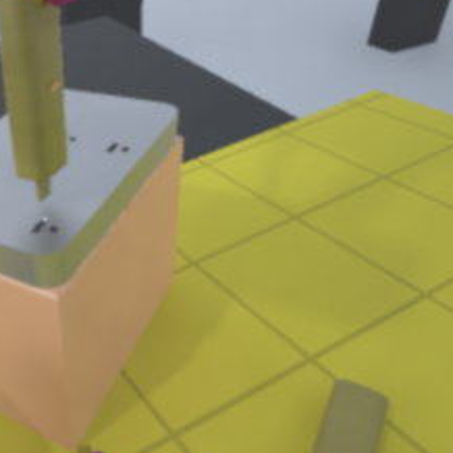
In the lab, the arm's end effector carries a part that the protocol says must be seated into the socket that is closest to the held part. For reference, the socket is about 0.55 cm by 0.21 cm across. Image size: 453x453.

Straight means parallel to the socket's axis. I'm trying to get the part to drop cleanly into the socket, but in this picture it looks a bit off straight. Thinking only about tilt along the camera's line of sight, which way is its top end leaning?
Away from the camera

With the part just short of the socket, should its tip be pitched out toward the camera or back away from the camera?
Back away from the camera

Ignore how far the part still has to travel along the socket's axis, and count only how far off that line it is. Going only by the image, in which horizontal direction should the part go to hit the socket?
Leftward

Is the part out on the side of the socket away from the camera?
Yes

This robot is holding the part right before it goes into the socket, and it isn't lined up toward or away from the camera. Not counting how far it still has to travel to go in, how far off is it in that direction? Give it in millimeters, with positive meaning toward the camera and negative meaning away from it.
-8.6 mm

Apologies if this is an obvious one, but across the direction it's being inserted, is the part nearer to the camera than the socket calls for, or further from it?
further
